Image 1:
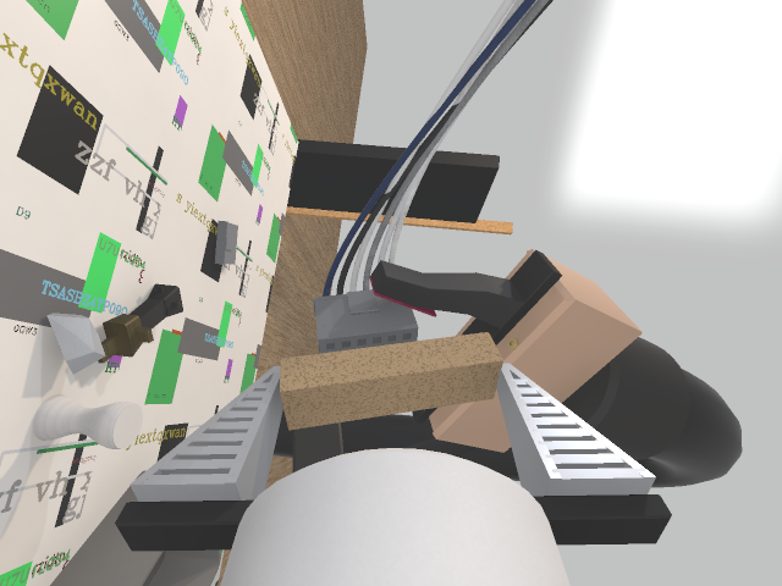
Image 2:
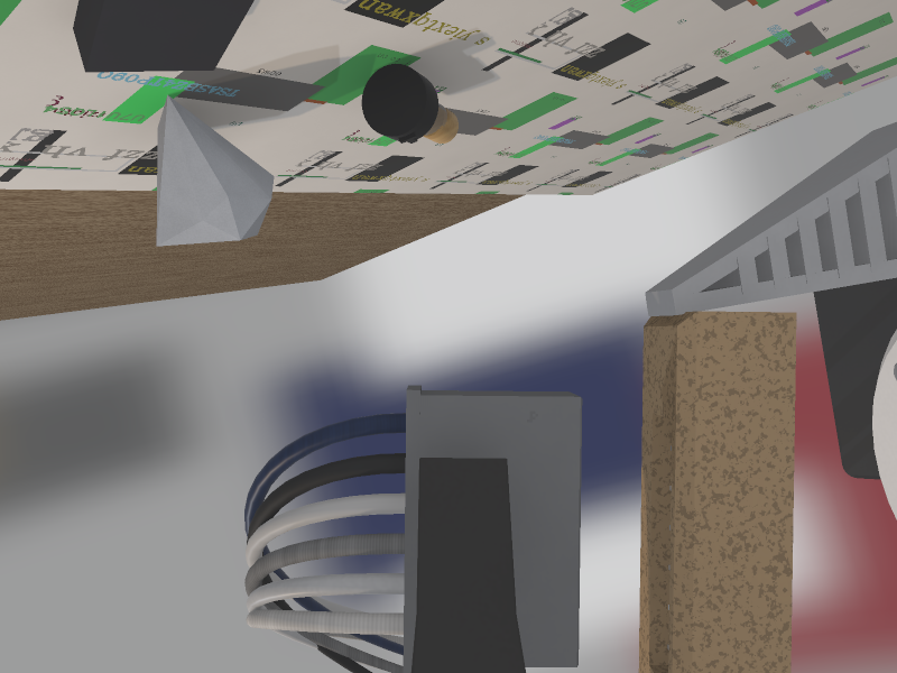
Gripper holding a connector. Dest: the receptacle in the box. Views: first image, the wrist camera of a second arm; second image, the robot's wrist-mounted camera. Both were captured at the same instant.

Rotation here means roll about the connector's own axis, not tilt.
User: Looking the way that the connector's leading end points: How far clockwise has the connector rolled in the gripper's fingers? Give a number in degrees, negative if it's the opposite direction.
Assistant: +31
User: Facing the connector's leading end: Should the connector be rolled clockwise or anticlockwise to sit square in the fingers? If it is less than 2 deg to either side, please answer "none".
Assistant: Clockwise
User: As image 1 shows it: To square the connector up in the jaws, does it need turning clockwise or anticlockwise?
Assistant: Clockwise
